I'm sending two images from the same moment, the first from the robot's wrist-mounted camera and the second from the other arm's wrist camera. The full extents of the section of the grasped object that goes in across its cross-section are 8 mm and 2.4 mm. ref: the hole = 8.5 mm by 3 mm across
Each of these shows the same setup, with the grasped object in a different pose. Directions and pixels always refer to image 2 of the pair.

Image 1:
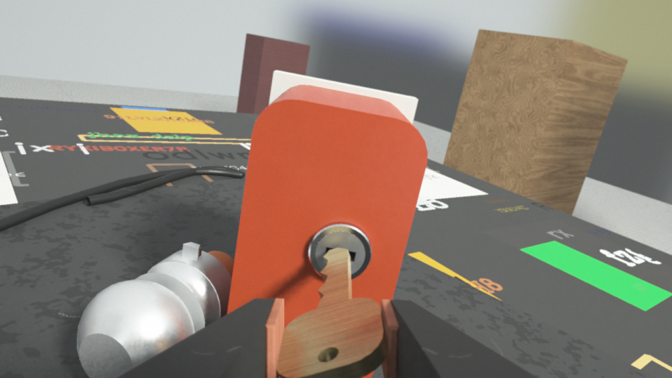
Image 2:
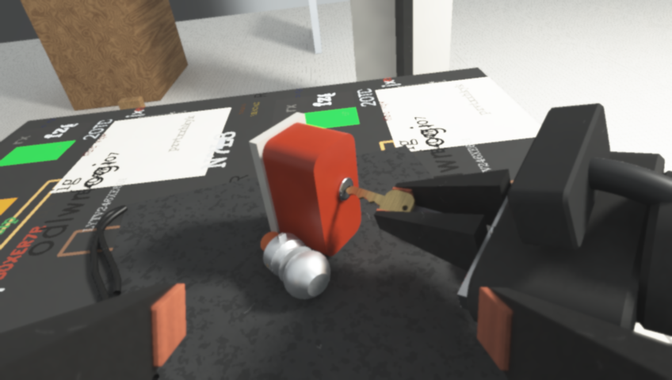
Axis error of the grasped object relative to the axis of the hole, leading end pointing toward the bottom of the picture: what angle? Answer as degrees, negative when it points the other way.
0
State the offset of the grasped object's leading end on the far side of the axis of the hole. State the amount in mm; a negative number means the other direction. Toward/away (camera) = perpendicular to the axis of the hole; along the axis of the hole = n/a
-1.9
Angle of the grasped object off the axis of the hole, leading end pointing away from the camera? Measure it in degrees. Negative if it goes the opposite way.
0
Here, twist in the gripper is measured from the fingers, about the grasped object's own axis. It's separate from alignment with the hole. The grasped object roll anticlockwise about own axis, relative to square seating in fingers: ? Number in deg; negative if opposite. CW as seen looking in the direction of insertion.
20
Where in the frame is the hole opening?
(346, 189)
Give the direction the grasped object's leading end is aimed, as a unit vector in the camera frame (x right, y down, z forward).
[-0.80, -0.26, 0.54]

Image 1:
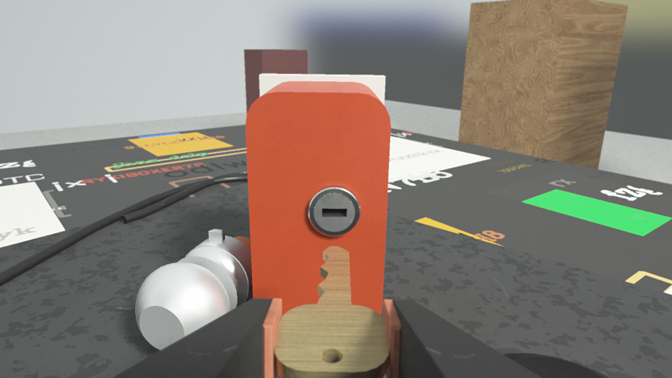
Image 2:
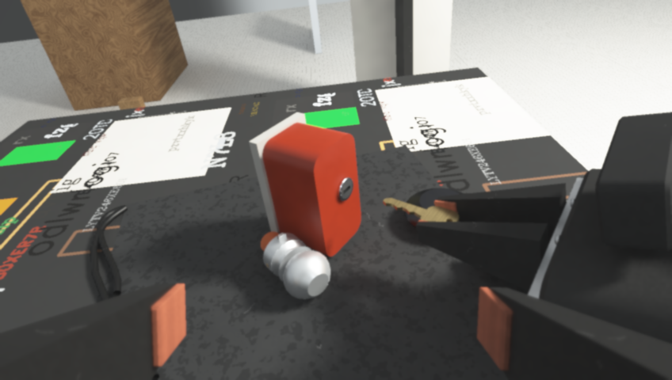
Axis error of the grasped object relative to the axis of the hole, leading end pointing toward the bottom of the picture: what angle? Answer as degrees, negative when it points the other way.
-1
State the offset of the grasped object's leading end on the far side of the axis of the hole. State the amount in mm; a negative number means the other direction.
-0.1
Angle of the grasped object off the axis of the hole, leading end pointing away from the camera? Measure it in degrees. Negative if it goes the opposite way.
0
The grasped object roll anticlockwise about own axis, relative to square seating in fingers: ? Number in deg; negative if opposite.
0
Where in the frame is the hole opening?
(346, 189)
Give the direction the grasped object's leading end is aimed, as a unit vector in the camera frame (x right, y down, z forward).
[-0.81, -0.28, 0.52]
